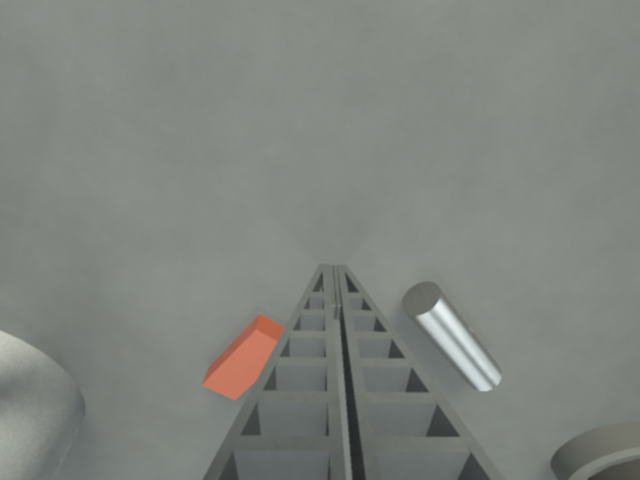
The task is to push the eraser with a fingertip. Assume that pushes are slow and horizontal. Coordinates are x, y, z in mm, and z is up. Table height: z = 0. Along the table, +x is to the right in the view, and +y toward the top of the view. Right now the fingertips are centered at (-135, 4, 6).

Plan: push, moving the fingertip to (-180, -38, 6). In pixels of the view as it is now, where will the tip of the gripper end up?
(251, 332)

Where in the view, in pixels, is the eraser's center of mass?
(246, 358)

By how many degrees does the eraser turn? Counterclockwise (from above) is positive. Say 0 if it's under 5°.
16
